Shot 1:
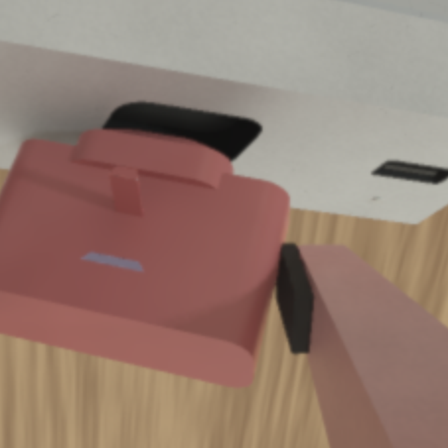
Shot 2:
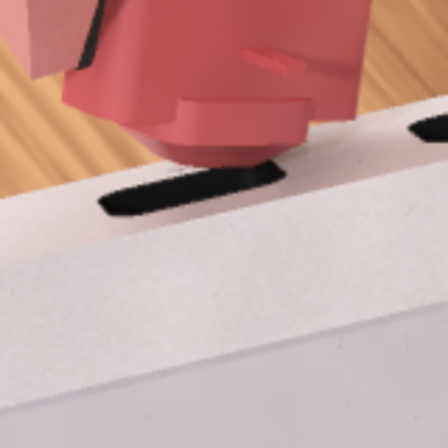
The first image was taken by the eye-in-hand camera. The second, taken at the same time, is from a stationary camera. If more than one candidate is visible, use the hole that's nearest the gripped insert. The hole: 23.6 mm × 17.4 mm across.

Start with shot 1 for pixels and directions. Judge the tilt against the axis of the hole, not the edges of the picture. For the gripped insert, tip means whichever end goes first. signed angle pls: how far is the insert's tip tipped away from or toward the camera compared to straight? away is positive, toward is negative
+9°
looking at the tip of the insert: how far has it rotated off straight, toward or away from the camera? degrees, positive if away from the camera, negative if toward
+9°
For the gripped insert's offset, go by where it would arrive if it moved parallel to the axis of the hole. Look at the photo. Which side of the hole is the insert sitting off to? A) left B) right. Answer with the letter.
A
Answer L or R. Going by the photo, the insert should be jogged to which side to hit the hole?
R
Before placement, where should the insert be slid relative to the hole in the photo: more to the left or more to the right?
It should be slid more to the right.
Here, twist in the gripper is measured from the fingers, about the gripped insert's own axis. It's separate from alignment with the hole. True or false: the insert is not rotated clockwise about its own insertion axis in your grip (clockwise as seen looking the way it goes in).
True
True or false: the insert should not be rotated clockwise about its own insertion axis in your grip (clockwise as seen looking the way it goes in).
False
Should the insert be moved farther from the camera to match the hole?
Yes
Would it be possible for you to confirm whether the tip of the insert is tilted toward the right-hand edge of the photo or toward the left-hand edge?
It is tilted toward the right-hand edge.
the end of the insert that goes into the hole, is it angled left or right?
right
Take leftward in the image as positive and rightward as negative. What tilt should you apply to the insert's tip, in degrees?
16°
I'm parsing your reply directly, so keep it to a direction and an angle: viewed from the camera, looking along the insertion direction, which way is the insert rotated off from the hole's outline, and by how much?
counterclockwise 25°
